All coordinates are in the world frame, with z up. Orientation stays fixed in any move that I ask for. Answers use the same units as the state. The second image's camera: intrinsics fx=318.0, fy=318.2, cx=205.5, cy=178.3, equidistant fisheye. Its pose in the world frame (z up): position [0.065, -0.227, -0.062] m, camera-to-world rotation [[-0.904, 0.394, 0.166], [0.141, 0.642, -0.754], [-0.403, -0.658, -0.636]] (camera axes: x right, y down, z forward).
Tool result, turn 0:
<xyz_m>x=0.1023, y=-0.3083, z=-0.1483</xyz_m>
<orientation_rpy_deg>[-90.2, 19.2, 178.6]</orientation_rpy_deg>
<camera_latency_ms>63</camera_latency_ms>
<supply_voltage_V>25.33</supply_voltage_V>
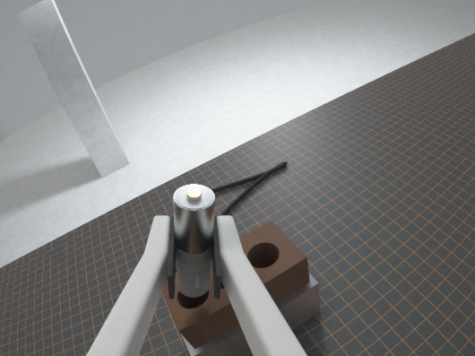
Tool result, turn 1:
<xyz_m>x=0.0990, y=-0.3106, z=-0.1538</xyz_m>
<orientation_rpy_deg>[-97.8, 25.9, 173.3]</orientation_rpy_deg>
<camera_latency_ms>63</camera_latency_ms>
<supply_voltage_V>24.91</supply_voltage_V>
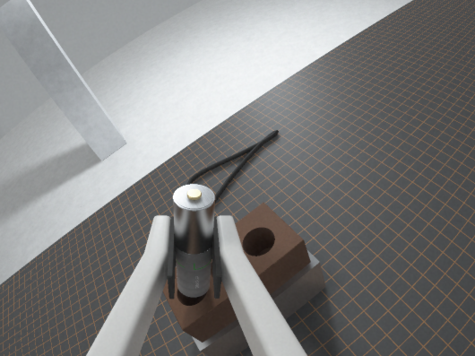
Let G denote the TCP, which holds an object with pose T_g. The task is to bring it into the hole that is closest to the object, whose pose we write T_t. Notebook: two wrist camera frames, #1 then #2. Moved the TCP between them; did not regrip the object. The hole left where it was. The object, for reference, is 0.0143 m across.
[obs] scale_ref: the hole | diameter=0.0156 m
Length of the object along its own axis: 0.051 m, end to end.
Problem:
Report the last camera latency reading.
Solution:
63 ms
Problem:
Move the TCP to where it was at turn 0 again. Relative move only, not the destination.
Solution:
x=0.0033, y=0.0023, z=0.0055
